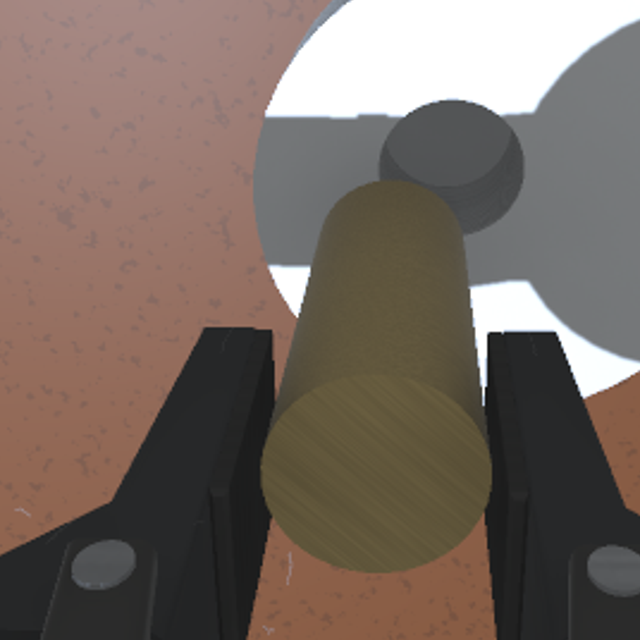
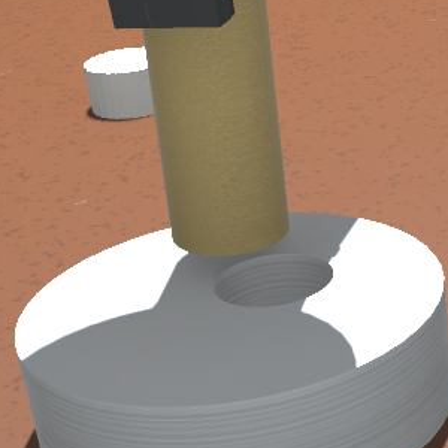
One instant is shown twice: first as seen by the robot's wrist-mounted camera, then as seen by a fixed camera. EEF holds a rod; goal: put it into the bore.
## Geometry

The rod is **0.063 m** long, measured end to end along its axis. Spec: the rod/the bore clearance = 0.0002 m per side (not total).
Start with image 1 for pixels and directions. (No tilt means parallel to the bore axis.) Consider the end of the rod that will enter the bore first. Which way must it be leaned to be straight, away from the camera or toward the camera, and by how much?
Toward the camera, 2°
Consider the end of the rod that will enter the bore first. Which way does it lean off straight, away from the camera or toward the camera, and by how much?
Away from the camera, 2°
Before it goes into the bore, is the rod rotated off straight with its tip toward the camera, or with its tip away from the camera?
It's rotated with its tip away from the camera.
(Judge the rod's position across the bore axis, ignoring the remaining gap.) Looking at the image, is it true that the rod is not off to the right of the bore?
Yes
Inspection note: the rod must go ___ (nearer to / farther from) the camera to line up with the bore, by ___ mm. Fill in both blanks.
Nearer to, 11.9 mm
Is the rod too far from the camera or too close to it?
Too far from the camera, by 11.9 mm.
